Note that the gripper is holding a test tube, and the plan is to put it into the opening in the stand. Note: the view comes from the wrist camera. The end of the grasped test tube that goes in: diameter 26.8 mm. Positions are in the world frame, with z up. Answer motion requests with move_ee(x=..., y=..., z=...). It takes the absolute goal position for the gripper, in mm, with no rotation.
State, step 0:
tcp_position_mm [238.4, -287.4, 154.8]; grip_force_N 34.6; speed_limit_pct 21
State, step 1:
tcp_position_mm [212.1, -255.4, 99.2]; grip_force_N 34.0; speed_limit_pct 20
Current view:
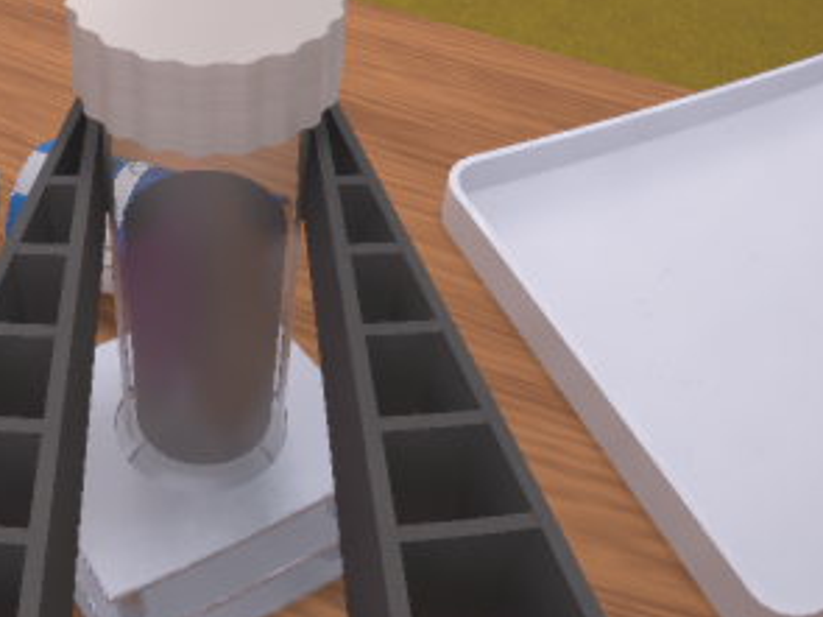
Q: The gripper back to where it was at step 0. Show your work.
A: Now at [212.1, -255.4, 99.2]
Move by [26.3, -32.0, 55.6]
x: 212.1 + 26.3 = 238.4
y: -255.4 - 32.0 = -287.4
z: 99.2 + 55.6 = 154.8
Answer: move_ee(x=238.4, y=-287.4, z=154.8)
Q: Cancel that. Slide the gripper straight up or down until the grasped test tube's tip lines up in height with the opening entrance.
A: move_ee(x=212.1, y=-255.4, z=97.2)
